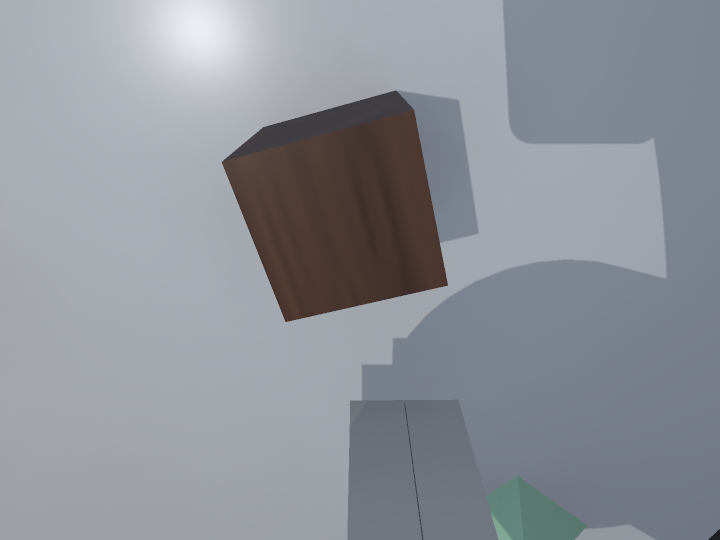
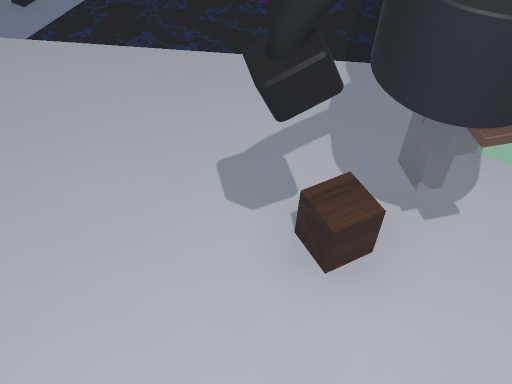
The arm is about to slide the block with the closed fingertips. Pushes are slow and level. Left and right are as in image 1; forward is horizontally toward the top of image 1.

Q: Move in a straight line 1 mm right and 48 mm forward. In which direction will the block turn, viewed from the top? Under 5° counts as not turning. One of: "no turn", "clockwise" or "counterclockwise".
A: counterclockwise

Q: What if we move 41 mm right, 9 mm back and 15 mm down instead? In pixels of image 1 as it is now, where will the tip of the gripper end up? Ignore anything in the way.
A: (540, 399)
